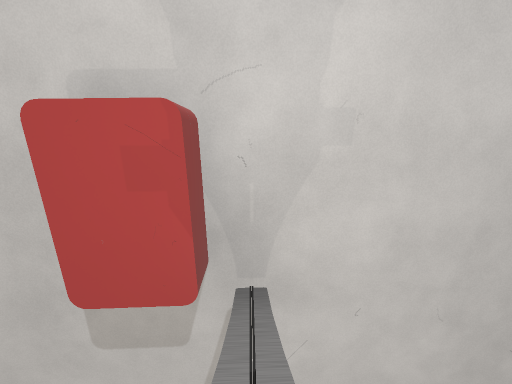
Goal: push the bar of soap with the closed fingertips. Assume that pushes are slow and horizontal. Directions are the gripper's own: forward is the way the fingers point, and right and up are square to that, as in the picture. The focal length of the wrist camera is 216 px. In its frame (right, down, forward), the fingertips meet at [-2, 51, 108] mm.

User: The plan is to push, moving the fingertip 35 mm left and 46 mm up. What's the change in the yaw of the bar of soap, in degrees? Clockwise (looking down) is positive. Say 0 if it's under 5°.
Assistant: 0
